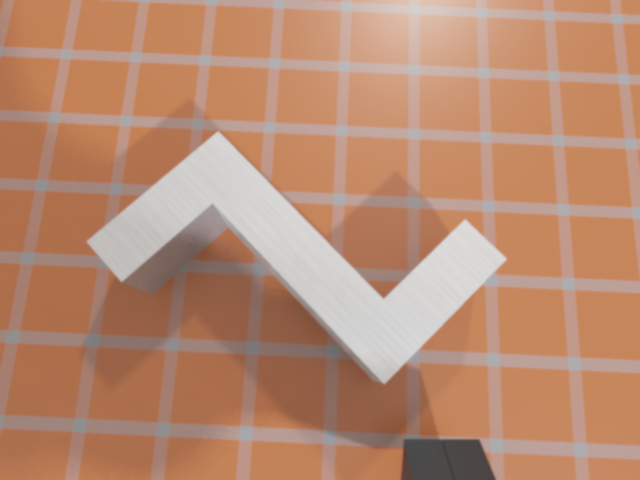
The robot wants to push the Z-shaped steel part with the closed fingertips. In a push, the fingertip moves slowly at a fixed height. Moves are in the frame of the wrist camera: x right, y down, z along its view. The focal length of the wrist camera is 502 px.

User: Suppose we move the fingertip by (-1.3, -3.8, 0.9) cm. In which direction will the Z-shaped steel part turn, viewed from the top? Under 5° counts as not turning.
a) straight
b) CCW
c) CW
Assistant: b
